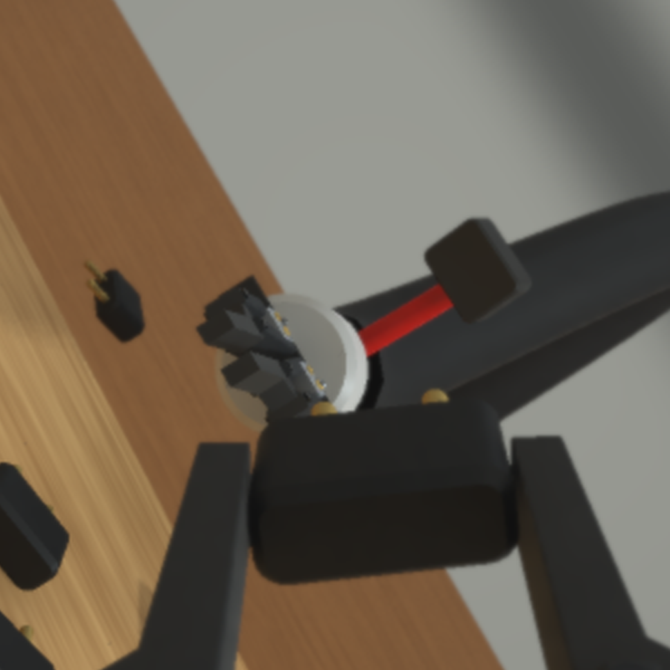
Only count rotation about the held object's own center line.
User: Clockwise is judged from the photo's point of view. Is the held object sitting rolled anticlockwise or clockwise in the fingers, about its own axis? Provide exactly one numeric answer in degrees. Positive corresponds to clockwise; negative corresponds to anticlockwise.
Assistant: -6

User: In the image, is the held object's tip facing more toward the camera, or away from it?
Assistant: away

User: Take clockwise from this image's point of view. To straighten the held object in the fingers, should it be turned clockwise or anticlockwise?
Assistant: clockwise

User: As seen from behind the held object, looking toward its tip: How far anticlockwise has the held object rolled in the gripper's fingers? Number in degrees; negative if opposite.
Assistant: 6

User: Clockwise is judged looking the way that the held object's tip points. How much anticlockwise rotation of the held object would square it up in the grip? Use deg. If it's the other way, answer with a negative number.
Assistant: -6
